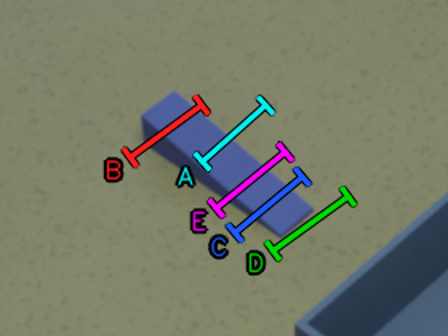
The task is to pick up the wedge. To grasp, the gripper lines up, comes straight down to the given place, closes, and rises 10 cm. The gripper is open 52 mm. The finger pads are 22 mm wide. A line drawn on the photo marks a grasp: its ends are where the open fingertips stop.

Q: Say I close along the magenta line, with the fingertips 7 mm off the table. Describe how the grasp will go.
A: It's held firmly, and lifts cleanly.
